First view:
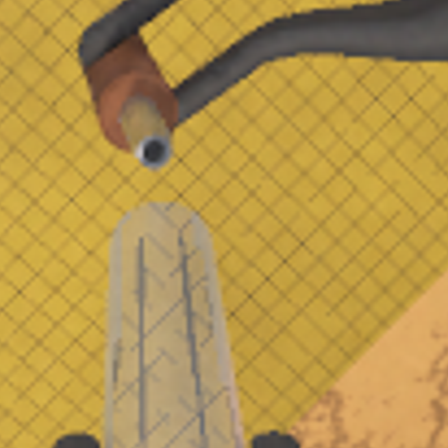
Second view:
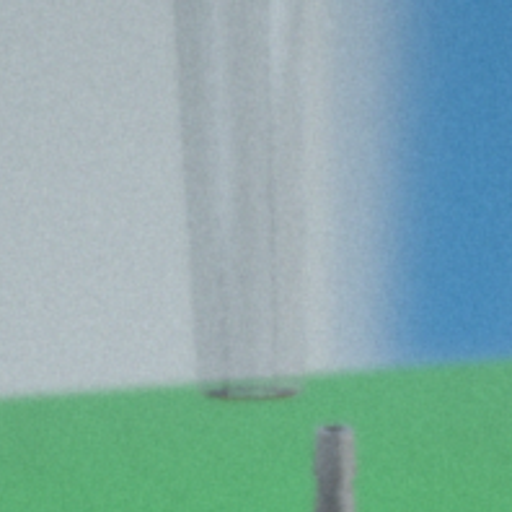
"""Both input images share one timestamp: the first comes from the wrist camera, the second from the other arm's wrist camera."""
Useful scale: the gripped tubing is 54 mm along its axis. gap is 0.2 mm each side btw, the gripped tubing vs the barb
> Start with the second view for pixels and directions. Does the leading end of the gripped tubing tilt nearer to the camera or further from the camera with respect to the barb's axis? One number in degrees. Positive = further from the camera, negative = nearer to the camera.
-5.8
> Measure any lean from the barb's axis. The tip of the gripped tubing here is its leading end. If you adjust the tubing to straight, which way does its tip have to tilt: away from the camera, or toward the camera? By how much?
Away from the camera, 5.8 degrees
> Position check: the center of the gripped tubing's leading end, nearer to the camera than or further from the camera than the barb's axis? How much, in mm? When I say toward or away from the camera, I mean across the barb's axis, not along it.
Further, 5.4 mm
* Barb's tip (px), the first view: (154, 151)
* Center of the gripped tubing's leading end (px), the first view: (161, 249)
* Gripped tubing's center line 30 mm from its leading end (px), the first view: (169, 386)
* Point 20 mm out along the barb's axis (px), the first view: (177, 206)
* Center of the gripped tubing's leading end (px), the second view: (252, 393)
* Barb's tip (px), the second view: (334, 429)
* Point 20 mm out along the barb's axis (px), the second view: (335, 181)
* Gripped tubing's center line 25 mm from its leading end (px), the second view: (240, 87)
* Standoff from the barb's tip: 2.1 mm
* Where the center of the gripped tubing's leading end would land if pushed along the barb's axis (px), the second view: (252, 415)
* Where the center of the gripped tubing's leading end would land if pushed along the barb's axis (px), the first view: (159, 243)
